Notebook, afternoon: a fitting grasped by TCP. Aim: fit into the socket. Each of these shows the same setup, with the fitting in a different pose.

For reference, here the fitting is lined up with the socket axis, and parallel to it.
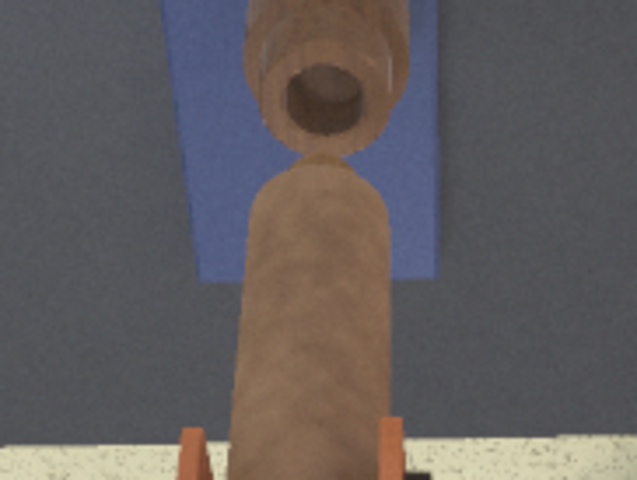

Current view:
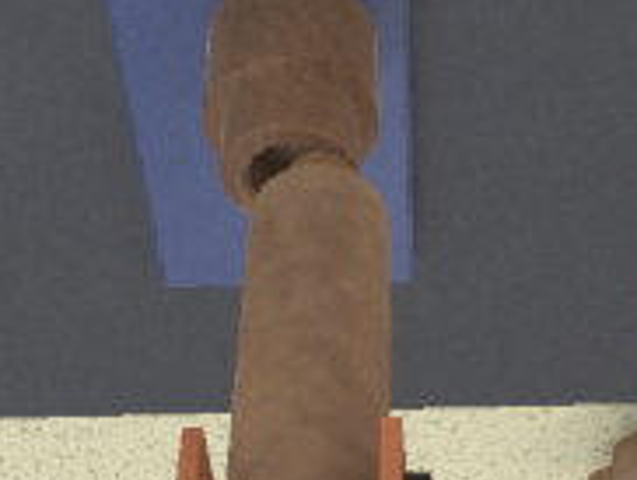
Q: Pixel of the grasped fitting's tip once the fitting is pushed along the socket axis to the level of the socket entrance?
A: (321, 170)
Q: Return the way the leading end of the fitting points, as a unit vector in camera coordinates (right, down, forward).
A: [-0.03, -0.73, 0.69]

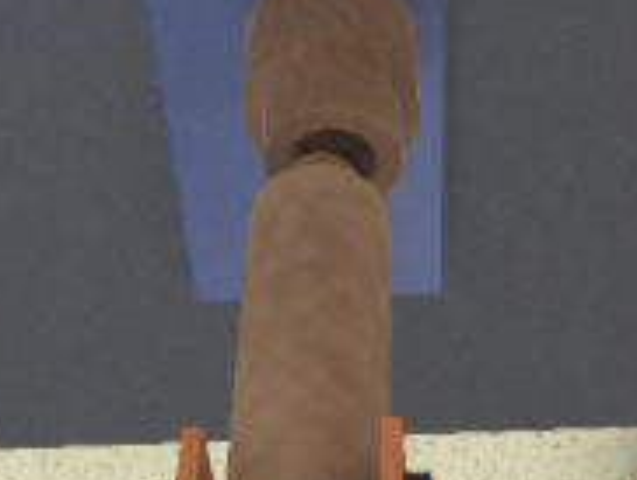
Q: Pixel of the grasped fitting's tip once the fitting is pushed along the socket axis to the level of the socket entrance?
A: (321, 172)
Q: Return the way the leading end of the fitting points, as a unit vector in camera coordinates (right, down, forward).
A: [-0.03, -0.73, 0.69]

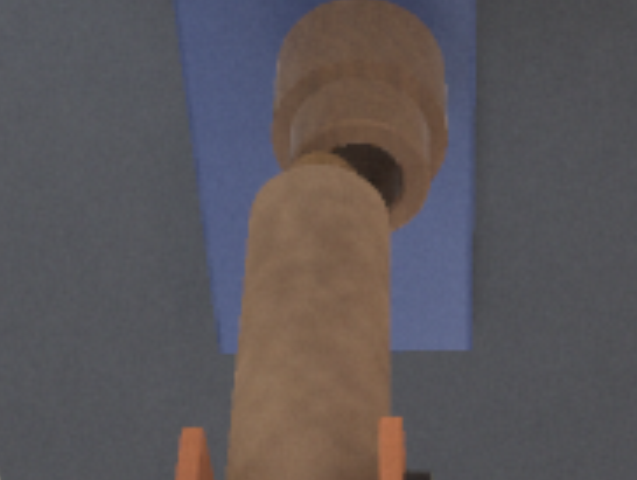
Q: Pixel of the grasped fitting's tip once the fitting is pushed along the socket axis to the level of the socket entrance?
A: (321, 182)
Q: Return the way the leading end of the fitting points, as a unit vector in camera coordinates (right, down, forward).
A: [-0.03, -0.73, 0.69]
